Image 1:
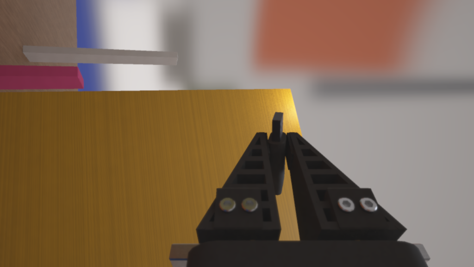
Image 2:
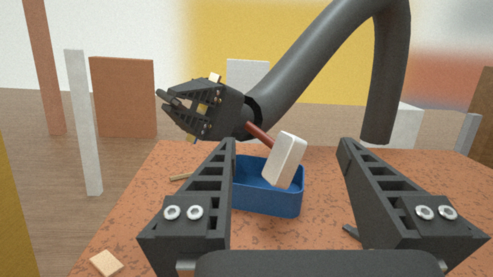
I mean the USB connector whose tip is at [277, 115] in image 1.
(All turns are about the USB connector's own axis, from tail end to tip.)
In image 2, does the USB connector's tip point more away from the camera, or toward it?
Toward
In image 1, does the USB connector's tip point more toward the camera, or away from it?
Toward
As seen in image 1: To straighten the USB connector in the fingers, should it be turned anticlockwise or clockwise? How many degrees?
Anticlockwise, 15°
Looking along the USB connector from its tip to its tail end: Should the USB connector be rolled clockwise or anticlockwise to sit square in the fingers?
Anticlockwise
